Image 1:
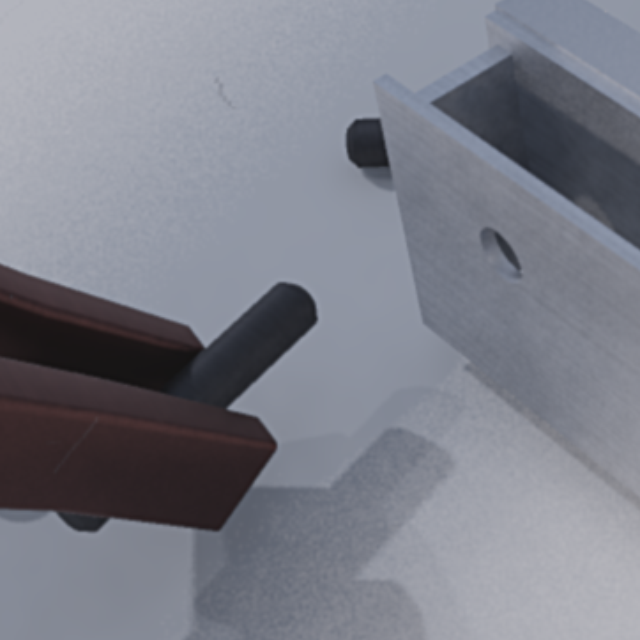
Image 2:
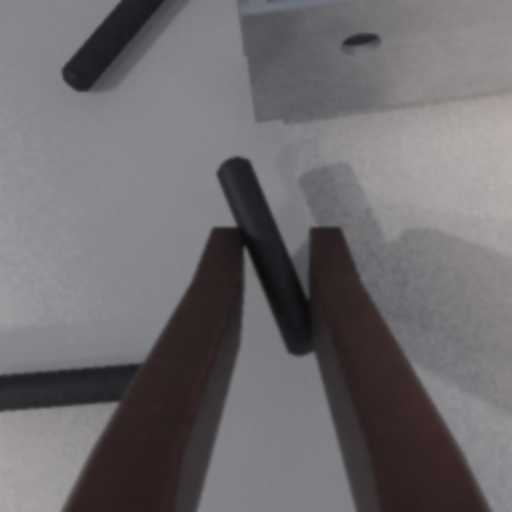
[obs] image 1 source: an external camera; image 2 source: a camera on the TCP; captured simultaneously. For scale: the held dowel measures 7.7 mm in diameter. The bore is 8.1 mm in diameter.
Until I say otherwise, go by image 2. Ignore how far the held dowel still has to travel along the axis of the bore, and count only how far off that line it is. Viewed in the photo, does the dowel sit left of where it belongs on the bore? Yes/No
Yes
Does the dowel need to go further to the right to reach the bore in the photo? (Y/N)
Y
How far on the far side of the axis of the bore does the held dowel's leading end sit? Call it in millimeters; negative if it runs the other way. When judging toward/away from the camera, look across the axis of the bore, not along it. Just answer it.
+15
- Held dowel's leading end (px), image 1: (302, 298)
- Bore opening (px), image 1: (501, 255)
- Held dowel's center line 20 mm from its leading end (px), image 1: (199, 393)
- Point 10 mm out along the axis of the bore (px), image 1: (437, 296)
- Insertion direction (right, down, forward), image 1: [0.72, -0.48, 0.49]
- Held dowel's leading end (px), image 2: (231, 163)
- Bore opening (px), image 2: (361, 44)
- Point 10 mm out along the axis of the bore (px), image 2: (369, 89)
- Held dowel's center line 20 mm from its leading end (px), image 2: (265, 247)
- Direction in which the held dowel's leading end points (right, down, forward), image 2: [-0.36, -0.88, 0.31]
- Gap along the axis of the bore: 14 mm
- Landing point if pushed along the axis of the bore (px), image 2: (224, 104)
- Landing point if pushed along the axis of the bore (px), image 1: (384, 246)
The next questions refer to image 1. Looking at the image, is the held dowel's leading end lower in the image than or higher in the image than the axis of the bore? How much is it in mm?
9 mm higher
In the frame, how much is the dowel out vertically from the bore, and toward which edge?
9 mm, toward the top edge
